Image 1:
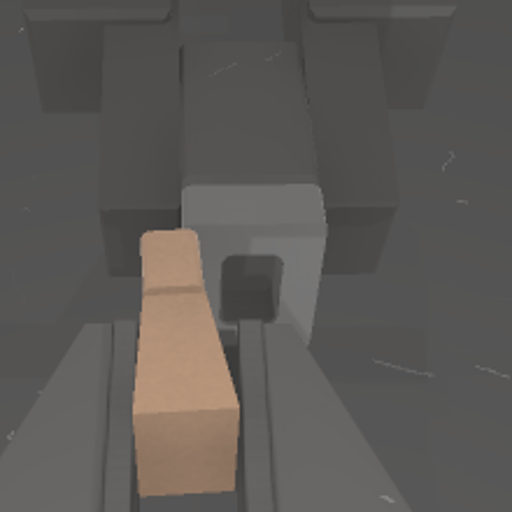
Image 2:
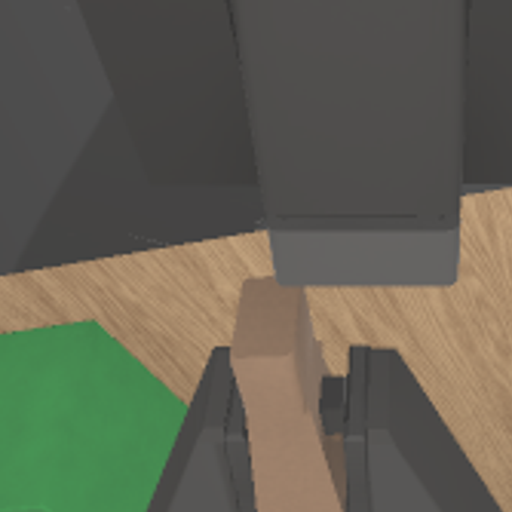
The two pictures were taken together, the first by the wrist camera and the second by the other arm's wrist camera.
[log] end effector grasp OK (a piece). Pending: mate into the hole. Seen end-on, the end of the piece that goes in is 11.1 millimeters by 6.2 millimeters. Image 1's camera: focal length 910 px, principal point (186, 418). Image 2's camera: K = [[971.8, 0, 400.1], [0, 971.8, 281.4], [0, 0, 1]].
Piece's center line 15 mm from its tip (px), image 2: (291, 410)
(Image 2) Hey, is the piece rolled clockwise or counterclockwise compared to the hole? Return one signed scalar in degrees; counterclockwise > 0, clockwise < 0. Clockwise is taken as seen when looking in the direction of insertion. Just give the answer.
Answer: 0
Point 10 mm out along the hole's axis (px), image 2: (374, 276)
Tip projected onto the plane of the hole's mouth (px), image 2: (259, 276)
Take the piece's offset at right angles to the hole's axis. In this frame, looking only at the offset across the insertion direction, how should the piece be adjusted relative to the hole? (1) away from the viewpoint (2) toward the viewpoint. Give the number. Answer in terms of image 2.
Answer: 1
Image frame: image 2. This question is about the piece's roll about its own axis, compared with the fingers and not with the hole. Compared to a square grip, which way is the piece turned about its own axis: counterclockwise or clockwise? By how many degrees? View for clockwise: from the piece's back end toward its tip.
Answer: 0°
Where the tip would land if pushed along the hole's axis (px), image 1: (169, 234)
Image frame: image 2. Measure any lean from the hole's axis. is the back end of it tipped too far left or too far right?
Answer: right
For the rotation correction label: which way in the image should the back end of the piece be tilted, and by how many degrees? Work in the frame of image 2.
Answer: Left, 3°
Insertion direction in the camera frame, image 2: [-0.02, -0.69, -0.73]
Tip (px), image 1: (169, 266)
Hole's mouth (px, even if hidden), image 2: (370, 206)
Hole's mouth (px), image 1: (250, 291)
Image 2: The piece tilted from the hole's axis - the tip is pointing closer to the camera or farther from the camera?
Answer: Farther
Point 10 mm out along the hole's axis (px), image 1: (254, 352)
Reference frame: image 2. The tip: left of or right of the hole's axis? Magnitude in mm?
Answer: 11.1 mm left
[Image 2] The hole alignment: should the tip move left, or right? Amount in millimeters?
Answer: 11.1 mm right
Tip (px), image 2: (266, 315)
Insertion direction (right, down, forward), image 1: [-0.01, -0.80, 0.60]
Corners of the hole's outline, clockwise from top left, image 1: (223, 256), (282, 255), (274, 323), (220, 324)
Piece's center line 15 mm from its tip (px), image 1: (178, 367)
